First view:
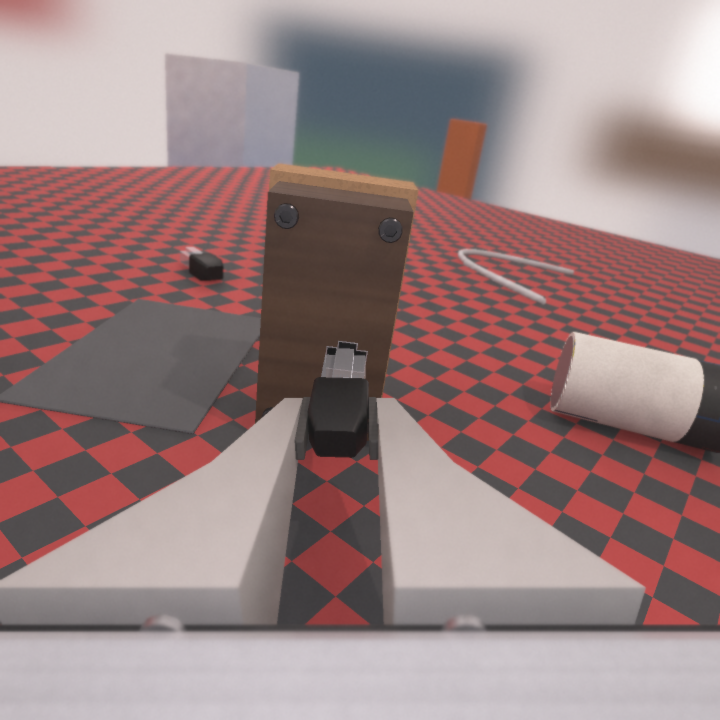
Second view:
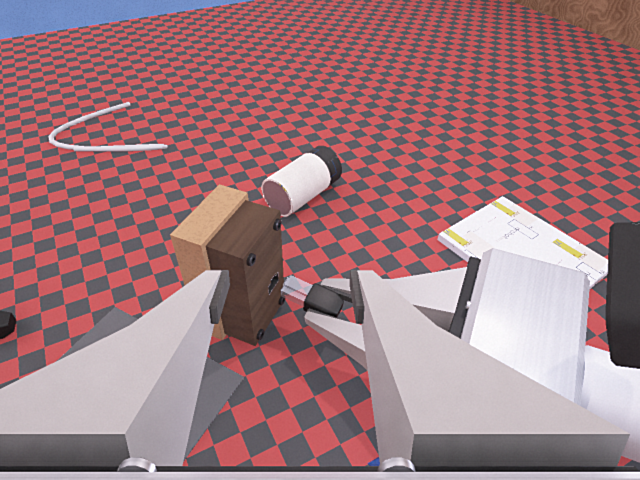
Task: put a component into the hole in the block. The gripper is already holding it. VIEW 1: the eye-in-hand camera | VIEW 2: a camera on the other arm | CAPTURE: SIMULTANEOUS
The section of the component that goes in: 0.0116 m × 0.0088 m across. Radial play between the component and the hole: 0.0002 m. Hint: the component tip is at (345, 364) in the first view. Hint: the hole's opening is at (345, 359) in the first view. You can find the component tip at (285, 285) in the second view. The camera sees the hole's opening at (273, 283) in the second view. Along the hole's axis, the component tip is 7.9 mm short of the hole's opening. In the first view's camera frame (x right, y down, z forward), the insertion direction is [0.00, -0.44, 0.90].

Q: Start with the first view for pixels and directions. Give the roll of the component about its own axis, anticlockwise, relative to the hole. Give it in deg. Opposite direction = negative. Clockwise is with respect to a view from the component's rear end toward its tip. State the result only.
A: 7
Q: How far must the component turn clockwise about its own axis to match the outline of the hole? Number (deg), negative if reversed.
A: 7
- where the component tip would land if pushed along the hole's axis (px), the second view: (273, 281)
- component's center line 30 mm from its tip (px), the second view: (332, 307)
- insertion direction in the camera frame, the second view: [-0.91, -0.29, 0.30]
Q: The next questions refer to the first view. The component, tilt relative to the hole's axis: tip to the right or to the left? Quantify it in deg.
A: right, 2°
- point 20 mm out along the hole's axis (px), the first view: (343, 391)
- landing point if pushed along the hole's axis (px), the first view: (346, 352)
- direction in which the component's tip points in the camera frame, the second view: [-0.89, -0.39, 0.23]
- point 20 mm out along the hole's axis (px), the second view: (304, 294)
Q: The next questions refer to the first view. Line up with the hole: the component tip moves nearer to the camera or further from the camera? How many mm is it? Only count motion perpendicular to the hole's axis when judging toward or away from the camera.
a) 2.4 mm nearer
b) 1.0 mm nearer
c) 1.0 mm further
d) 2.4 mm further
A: d
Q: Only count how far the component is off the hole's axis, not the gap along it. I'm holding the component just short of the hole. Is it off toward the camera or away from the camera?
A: It's off toward the camera.
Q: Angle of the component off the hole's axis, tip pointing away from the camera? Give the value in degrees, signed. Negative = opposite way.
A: -7
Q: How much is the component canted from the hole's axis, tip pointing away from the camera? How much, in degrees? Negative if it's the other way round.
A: -7
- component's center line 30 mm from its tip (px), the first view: (336, 431)
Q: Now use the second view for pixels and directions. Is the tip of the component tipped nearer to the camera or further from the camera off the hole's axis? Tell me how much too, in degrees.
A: nearer, 5°
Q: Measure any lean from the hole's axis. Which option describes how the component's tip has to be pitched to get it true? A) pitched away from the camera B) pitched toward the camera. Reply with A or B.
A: A
